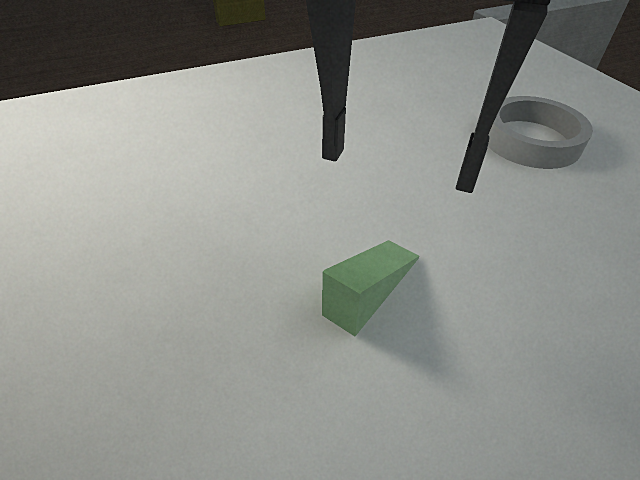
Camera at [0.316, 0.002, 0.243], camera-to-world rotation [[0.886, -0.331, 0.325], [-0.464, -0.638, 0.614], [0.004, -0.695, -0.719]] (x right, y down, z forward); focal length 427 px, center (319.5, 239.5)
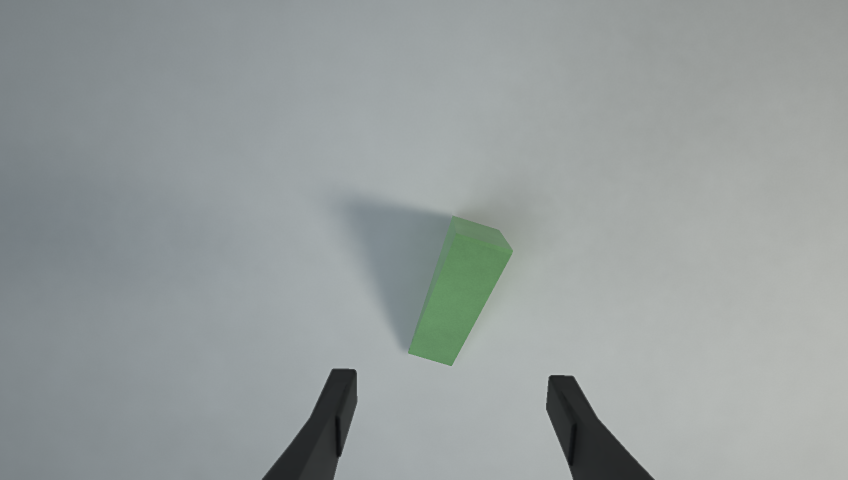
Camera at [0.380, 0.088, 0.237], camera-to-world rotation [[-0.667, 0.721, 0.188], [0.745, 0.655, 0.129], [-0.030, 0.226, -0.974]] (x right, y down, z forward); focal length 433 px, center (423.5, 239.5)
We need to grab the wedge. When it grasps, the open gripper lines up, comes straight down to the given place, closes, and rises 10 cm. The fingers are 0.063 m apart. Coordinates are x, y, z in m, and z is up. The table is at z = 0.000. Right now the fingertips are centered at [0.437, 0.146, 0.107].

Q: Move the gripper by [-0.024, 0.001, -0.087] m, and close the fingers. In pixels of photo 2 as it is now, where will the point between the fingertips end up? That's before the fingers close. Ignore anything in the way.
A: [478, 266]

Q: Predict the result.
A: It's held firmly, and lifts cleanly.

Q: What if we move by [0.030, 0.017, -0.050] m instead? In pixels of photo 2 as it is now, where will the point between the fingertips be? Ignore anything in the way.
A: [431, 394]

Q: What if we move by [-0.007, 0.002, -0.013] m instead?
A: [466, 360]

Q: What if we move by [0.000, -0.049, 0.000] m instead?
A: [337, 294]

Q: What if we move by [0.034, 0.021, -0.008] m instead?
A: [430, 470]
